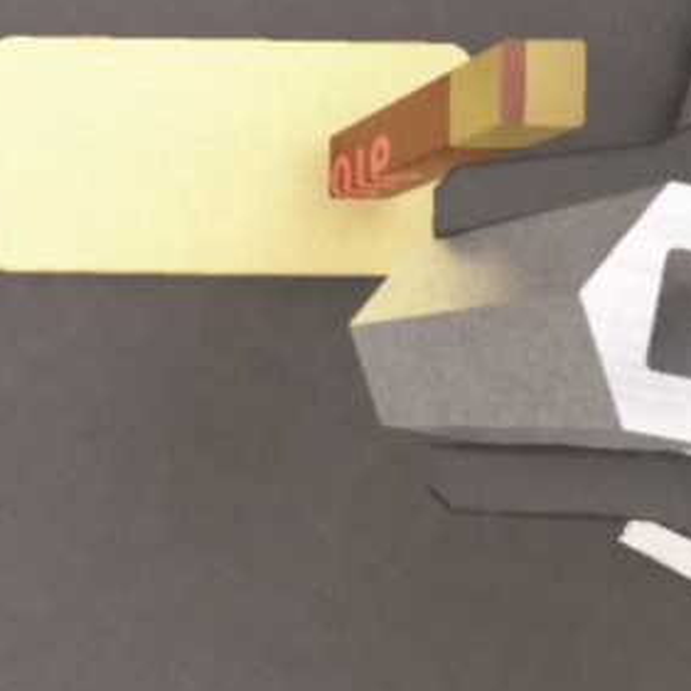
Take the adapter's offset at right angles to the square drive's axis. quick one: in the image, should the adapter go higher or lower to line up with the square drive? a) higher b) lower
a
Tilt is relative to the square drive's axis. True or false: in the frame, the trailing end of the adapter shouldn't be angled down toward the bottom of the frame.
True
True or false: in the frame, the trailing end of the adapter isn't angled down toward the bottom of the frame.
False
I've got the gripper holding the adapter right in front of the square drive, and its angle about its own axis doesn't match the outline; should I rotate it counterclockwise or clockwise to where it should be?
Rotate it 10° counterclockwise.
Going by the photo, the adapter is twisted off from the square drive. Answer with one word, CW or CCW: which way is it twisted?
CW
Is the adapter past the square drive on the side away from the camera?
No
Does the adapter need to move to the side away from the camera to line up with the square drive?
Yes
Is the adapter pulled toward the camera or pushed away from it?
pulled
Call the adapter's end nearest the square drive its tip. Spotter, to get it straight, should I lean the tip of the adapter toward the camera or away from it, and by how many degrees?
Away from the camera, 3°
